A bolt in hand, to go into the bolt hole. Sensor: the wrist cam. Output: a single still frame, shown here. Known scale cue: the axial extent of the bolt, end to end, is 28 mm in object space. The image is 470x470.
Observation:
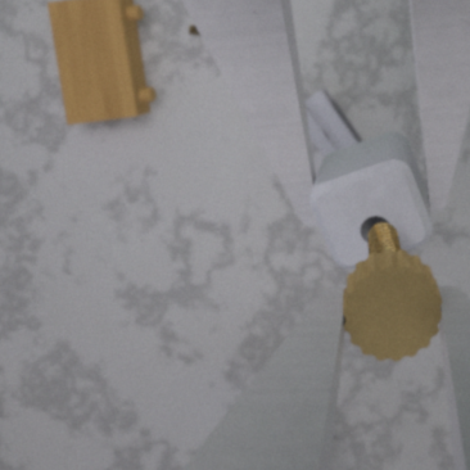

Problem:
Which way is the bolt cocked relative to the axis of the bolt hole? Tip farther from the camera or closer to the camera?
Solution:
farther
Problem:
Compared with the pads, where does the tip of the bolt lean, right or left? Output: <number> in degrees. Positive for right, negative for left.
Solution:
-4
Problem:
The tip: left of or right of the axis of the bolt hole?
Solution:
right
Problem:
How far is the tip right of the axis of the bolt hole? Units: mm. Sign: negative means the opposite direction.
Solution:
1.4
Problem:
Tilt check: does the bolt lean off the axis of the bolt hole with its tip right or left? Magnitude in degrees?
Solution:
left, 4 degrees
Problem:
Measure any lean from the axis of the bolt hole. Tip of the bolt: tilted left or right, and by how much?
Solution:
Left by 4°
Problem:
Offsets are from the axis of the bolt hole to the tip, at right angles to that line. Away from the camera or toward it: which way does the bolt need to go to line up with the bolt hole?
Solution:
away
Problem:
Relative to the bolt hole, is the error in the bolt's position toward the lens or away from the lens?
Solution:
Toward the lens
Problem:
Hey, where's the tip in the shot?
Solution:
(382, 237)
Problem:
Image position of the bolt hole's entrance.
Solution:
(376, 230)
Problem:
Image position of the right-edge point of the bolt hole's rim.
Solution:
(391, 231)
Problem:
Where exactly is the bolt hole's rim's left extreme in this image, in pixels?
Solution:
(360, 230)
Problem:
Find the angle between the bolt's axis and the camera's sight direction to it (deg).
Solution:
22 degrees
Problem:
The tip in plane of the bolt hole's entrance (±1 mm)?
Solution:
no
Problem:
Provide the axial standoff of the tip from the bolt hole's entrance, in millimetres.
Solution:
4.1 mm
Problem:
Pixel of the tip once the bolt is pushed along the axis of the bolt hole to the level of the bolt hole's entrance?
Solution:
(383, 227)
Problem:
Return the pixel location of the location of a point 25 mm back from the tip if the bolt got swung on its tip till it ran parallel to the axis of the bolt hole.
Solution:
(380, 316)
